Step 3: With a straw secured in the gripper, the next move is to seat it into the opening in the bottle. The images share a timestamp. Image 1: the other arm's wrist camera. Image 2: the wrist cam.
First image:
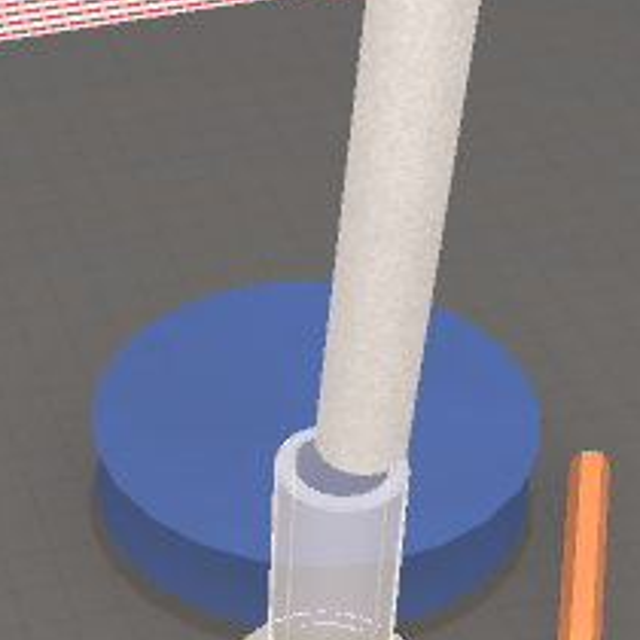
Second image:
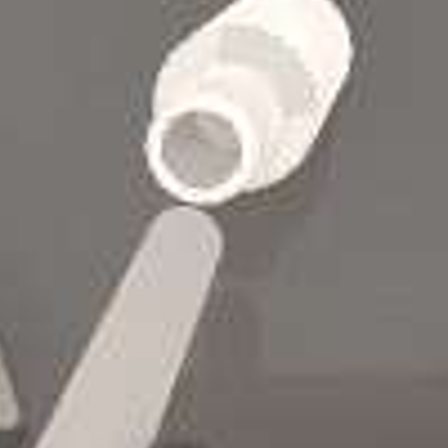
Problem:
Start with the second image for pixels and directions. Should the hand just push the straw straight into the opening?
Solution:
Not yet. Swing the straw's tail end 3° up in the image, pivoting on its tip. Move the straw 0.6 mm right and 9.5 mm up in the image. Then guide it straight in.

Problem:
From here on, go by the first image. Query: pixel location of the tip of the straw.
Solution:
(360,442)

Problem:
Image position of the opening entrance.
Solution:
(342,463)

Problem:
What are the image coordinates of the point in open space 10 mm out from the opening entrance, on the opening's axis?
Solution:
(347,389)

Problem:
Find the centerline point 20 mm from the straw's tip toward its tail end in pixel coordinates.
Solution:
(383,283)

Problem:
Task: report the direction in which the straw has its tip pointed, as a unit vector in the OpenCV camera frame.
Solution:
[0.00, 0.68, 0.73]

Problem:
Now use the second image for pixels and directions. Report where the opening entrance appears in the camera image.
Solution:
(201,149)

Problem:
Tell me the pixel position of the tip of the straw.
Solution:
(185,242)

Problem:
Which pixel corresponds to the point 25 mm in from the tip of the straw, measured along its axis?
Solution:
(157,304)

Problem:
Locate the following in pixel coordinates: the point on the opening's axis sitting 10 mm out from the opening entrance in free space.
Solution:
(189,163)

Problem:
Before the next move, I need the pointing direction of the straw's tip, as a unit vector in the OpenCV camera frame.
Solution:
[0.06, -0.33, 0.94]

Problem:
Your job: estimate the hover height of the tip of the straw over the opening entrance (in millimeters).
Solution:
11.0

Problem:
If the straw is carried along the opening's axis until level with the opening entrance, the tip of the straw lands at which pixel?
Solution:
(198,223)

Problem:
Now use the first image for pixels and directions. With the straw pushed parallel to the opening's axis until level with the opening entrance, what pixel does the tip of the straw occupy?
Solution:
(354,524)
